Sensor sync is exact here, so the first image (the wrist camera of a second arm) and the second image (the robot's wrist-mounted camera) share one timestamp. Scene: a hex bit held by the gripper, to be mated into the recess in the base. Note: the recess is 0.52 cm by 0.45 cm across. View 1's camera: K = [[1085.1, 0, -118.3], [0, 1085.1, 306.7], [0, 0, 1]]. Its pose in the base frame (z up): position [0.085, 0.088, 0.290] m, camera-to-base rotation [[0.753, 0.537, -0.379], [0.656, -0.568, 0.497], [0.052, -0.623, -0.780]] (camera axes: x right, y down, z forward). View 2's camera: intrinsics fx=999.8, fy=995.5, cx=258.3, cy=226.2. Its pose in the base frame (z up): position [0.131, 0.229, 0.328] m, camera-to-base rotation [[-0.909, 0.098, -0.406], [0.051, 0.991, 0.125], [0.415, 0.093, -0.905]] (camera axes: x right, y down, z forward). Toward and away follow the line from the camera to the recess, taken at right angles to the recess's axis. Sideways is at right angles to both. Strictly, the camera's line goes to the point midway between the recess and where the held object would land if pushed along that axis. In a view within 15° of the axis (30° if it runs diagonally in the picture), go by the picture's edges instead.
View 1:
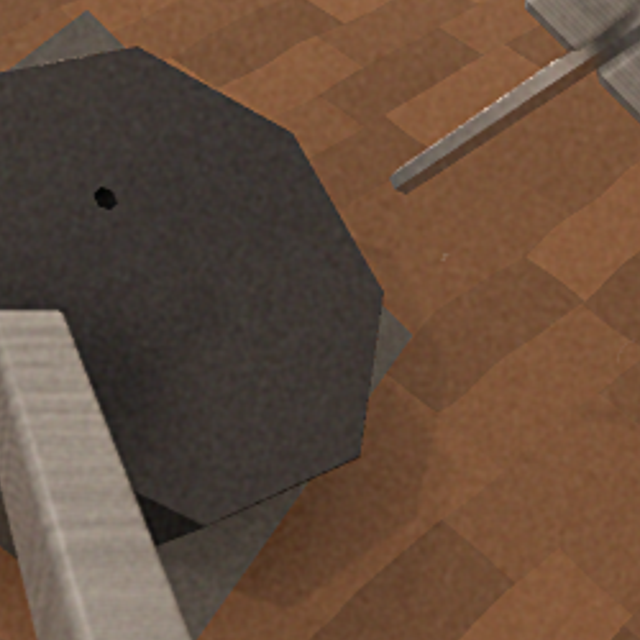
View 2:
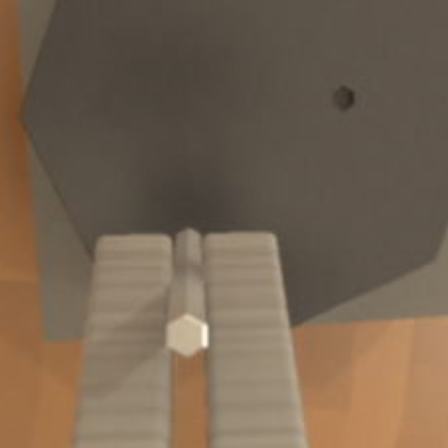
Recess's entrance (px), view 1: x=105, y=198
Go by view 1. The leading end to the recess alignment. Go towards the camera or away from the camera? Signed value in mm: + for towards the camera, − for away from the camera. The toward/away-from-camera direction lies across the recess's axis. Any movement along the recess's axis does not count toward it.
27
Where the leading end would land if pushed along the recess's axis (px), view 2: x=188, y=221
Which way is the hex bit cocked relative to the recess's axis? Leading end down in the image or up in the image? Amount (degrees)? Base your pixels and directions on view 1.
0 degrees
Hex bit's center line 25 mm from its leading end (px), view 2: x=188, y=262
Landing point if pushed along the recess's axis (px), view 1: x=291, y=256
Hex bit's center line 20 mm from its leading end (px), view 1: x=491, y=121
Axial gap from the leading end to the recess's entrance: 29 mm
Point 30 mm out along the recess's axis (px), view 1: x=194, y=111
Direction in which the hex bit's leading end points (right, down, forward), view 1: [-0.31, 0.39, 0.86]
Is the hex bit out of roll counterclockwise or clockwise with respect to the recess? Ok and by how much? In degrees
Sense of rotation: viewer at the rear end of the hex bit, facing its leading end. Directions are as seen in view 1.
2 degrees clockwise
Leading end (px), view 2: x=188, y=240
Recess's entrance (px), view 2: x=343, y=98
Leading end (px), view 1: x=399, y=183
